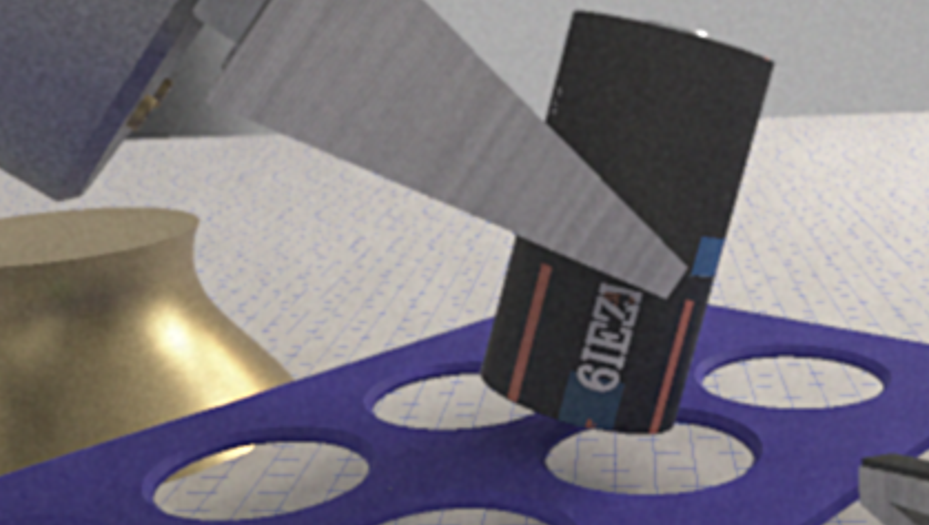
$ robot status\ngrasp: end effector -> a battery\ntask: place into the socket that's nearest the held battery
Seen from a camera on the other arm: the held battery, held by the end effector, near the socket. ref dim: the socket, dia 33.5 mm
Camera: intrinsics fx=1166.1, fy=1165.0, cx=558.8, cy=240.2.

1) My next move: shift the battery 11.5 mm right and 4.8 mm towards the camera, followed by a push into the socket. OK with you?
No. Tilt the battery's tail end 16.7 degrees left and 5.7 degrees towards the camera, pivoting on its bottom. Then make that move, and guide it straight in.
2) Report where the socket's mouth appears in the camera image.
(648, 445)
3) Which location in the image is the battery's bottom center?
(576, 399)
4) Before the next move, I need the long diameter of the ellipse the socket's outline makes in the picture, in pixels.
207 px
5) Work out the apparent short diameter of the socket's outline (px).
80 px
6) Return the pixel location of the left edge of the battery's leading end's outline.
(479, 374)
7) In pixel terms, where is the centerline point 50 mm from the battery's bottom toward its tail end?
(655, 103)
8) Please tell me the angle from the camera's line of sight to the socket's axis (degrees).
67.6 degrees
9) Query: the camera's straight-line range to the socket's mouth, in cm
19.2 cm
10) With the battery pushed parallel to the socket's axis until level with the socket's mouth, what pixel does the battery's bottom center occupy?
(578, 436)
